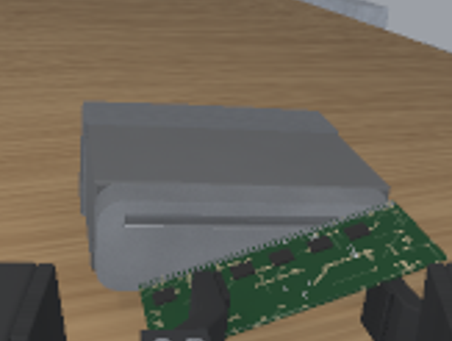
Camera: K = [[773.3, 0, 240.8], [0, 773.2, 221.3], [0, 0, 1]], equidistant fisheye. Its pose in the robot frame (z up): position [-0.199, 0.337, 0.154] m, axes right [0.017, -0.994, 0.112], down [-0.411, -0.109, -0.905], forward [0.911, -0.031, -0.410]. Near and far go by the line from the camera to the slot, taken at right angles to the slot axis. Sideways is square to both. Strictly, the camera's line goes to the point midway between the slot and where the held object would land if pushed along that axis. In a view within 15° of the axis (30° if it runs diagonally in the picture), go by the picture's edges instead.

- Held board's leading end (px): (268, 243)
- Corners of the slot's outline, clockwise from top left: (128, 216), (383, 218), (382, 227), (127, 225)
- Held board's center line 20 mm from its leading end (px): (283, 270)
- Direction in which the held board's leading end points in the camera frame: [-0.22, -0.43, 0.88]
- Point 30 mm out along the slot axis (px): (283, 260)
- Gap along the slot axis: 11 mm
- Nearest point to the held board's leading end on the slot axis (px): (268, 235)
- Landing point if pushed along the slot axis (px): (261, 230)
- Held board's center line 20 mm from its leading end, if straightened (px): (283, 270)

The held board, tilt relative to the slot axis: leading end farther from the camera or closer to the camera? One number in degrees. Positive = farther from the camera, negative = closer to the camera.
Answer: 0

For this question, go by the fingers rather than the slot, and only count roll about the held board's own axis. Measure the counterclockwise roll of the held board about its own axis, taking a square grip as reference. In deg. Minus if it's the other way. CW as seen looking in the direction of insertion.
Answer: +21

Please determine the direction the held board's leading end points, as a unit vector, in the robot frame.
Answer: [0.97, 0.24, 0.00]

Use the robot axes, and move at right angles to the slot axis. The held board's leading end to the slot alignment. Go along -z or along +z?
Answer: +z

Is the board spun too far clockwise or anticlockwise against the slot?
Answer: anticlockwise

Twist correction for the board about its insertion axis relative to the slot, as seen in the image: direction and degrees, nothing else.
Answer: clockwise 21°

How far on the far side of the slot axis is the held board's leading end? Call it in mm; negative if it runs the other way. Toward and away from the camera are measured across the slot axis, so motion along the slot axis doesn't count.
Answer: +3

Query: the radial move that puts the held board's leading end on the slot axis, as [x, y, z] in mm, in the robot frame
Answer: [-0.1, 0.4, 3.2]
